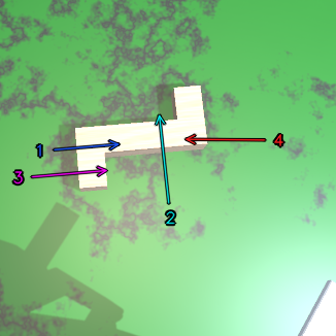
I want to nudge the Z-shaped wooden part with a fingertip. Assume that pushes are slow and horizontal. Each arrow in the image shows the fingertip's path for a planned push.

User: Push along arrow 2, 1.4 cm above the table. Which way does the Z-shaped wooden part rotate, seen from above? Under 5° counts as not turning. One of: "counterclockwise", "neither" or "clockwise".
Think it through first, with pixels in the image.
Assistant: The push goes from [168, 203] to [159, 115].
In the image, it goes mostly up.
The center of mass is at [140, 138].
The push's line passes right of the center of mass.
Pushing up, right of the center of mass, turns it counterclockwise.
Answer: counterclockwise
